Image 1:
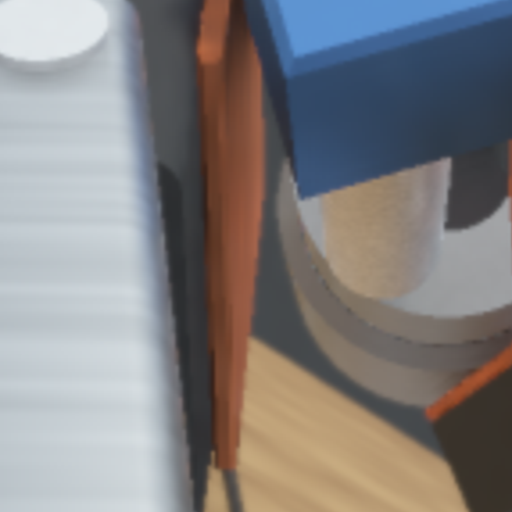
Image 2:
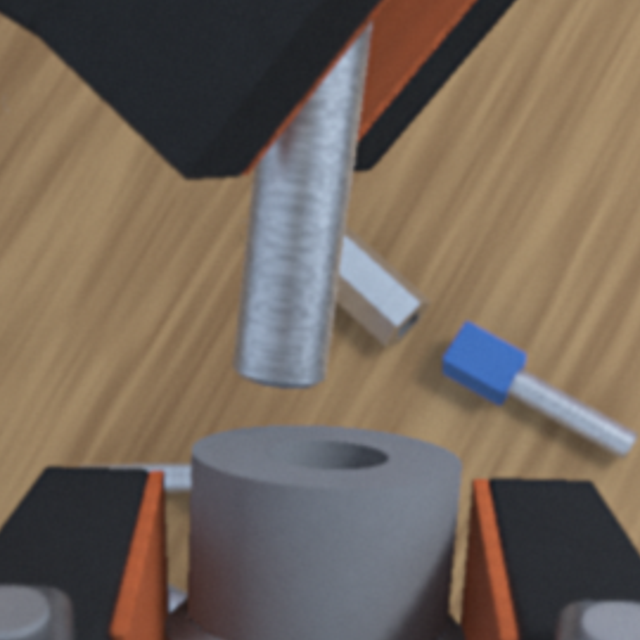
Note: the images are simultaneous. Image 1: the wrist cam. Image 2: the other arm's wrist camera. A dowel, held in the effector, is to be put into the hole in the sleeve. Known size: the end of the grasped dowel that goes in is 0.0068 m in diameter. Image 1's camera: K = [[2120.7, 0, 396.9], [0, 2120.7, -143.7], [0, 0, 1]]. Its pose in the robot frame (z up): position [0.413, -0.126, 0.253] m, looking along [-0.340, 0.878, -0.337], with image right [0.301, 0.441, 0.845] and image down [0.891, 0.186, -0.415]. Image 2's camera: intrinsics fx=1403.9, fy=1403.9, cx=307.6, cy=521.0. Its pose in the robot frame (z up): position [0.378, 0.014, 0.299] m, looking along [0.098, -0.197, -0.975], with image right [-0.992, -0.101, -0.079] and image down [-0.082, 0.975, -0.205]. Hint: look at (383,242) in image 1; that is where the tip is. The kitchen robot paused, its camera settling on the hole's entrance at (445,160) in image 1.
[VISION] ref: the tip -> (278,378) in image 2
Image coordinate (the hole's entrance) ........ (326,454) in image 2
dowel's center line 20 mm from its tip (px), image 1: (384,132)
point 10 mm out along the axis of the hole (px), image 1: (449,120)
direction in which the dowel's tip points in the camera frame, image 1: [-0.01, 0.43, 0.90]
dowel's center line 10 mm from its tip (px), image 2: (295,239)
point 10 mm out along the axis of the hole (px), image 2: (335,308)
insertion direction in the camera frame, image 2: [-0.05, 0.96, 0.28]
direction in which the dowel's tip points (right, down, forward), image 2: [-0.12, 0.94, 0.32]
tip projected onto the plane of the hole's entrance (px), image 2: (275,433)
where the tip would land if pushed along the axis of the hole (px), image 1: (383,255)

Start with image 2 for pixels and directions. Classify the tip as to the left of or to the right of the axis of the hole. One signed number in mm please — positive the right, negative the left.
-3.7

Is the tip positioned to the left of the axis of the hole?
yes

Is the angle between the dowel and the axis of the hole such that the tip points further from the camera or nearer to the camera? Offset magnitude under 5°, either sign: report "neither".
neither

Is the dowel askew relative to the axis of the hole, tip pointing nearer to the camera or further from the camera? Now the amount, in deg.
2° further

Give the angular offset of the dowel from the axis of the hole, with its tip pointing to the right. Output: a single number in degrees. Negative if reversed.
-4

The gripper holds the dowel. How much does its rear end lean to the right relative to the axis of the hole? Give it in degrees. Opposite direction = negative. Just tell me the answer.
4

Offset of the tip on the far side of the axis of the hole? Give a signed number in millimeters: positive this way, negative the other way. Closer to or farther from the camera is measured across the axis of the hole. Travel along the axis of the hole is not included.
5.7

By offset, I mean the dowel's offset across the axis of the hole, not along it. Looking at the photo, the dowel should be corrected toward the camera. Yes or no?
Yes
